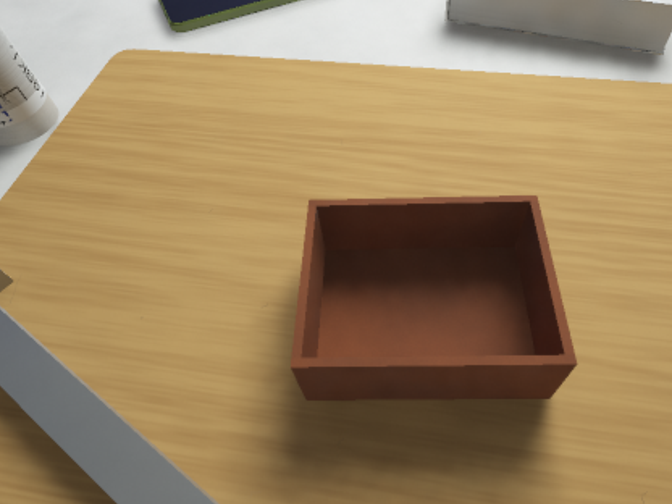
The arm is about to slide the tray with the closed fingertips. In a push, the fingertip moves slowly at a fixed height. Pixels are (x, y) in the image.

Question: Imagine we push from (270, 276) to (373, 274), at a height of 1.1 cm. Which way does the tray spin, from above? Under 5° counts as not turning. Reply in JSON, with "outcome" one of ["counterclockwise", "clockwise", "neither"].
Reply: {"outcome": "clockwise"}
